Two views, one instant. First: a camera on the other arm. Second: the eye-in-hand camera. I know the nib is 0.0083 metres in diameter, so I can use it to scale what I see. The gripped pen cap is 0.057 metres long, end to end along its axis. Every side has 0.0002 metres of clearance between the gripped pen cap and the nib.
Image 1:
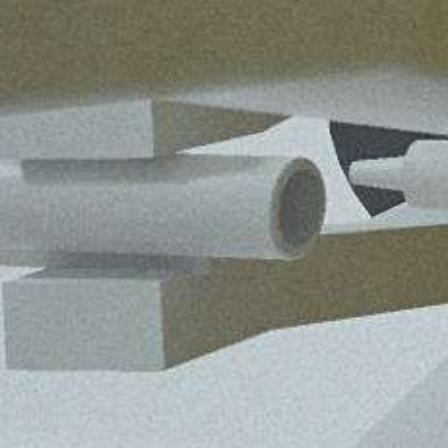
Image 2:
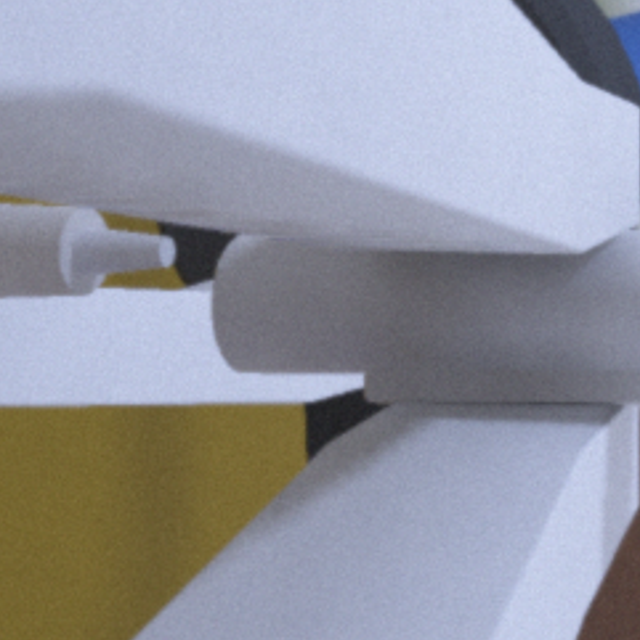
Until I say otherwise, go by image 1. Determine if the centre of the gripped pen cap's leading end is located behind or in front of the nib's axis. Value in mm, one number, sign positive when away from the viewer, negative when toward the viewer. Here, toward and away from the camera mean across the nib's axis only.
1.0
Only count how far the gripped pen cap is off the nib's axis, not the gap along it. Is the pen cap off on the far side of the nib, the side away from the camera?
Yes
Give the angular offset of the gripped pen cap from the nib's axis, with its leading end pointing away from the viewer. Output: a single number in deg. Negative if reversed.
1
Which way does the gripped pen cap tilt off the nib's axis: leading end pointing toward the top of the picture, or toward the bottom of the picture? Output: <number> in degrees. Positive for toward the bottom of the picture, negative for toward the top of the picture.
0
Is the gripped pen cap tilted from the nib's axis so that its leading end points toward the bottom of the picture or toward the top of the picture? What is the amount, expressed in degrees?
0 deg
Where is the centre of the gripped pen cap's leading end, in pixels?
(300, 208)
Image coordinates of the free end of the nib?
(354, 172)
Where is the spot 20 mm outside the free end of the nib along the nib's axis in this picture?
(189, 168)
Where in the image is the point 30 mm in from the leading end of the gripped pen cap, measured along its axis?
(54, 199)
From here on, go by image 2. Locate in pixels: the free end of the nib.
(167, 251)
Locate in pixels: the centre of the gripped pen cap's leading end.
(242, 303)
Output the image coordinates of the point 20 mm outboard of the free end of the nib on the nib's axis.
(396, 253)
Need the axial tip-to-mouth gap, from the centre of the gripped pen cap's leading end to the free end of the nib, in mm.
6.7 mm
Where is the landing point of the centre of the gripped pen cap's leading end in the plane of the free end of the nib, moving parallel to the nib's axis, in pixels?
(167, 302)
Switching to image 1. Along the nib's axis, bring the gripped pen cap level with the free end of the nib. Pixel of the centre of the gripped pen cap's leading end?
(356, 209)
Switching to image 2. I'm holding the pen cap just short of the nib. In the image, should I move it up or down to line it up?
up
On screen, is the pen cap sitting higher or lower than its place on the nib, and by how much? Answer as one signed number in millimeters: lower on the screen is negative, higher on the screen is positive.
-4.2 mm
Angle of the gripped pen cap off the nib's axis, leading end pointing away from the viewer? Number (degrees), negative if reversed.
-1
